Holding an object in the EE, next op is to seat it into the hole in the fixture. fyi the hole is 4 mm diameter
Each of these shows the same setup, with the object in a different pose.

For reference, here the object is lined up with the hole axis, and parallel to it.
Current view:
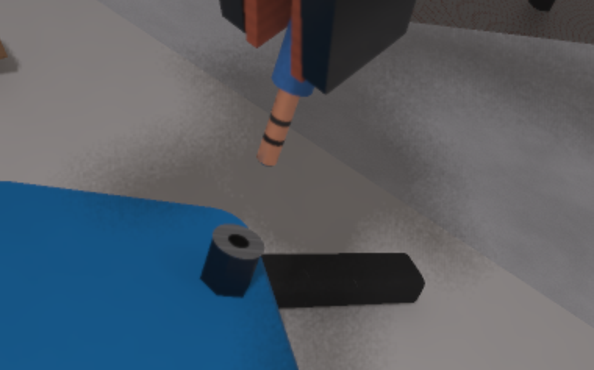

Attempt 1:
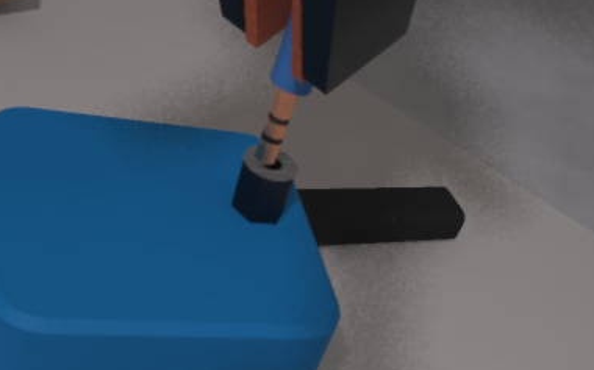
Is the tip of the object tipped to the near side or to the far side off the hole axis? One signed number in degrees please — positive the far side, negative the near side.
-2
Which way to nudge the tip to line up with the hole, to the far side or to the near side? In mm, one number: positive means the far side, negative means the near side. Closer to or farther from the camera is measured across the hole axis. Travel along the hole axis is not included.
3.2
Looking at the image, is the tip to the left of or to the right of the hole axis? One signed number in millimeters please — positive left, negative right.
1.3
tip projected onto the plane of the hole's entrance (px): (260, 170)

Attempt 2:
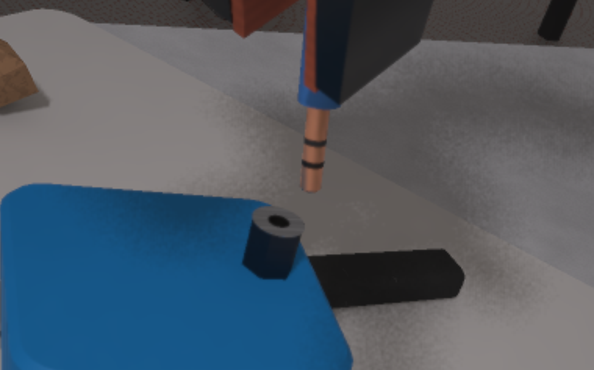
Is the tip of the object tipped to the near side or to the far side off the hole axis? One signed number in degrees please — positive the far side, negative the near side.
-5
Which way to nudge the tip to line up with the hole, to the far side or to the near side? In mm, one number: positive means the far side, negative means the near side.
7.3
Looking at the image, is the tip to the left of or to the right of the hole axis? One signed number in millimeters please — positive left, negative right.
-3.7
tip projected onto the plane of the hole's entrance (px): (293, 248)

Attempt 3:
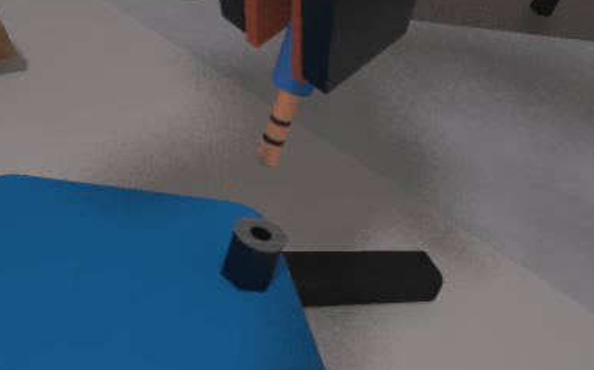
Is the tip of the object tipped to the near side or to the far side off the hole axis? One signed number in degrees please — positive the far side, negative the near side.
0
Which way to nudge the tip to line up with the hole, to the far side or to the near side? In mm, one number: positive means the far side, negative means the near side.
-2.7
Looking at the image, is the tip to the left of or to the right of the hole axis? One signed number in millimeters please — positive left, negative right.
3.1
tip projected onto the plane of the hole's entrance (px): (246, 219)

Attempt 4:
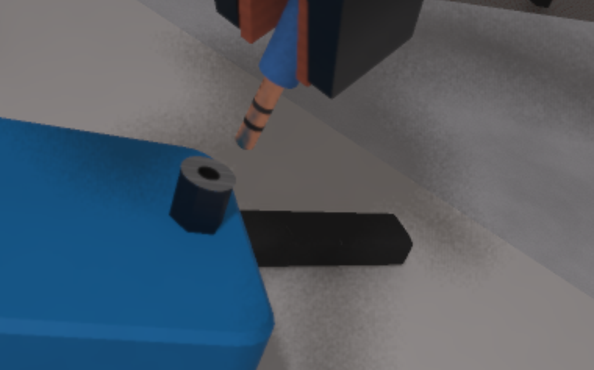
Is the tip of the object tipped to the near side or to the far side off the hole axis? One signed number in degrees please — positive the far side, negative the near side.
4
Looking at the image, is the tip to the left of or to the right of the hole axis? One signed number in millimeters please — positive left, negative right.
-4.1
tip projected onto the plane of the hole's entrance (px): (231, 181)

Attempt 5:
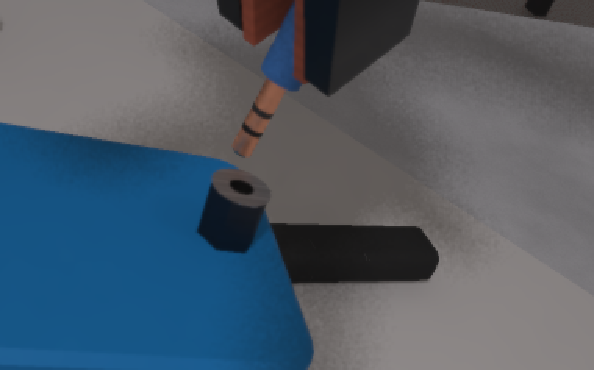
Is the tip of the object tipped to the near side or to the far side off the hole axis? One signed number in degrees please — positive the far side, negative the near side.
-3
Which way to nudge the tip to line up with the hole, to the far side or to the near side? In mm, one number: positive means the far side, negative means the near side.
-8.6
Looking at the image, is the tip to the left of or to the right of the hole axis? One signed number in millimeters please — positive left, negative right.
1.9
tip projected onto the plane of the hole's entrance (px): (238, 156)
